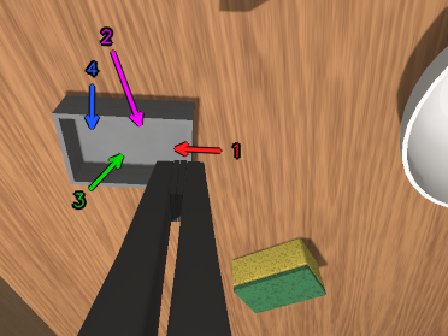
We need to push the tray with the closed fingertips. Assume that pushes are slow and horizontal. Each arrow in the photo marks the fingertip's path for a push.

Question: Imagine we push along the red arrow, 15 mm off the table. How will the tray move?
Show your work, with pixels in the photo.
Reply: The push goes from (219, 150) to (176, 148).
In the photo, it goes mostly left.
The center of mass is at (131, 141). Projected to the push's height, it's at (130, 146).
The push's line passes through the center of mass.
Pushing left, through the center of mass, slides it with almost no turn.
Answer: It slides along with almost no turn.
